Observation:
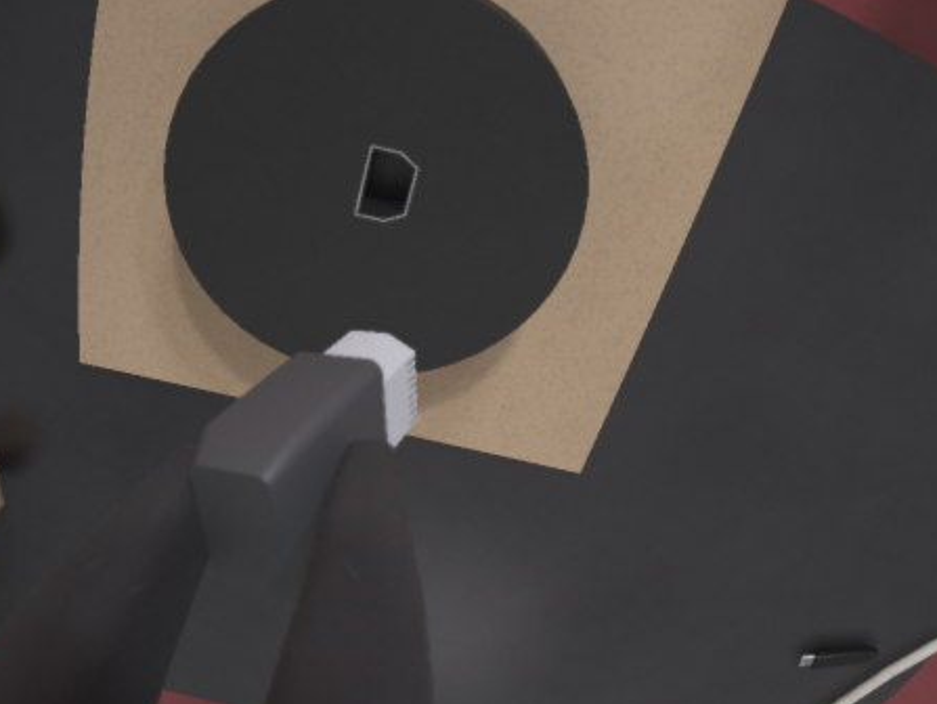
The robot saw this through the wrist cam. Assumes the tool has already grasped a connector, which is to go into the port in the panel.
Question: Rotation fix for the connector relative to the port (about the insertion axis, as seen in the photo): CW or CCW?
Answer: CW
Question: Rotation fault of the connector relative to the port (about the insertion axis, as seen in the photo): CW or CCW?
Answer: CCW
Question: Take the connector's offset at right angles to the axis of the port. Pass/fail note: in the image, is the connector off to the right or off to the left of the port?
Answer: Off to the right
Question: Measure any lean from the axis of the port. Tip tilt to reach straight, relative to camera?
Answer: 2° toward the camera.
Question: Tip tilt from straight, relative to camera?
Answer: 2° away from the camera.
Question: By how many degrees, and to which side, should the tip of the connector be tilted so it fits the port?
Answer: 18° to the left
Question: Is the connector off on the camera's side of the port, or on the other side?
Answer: the other side
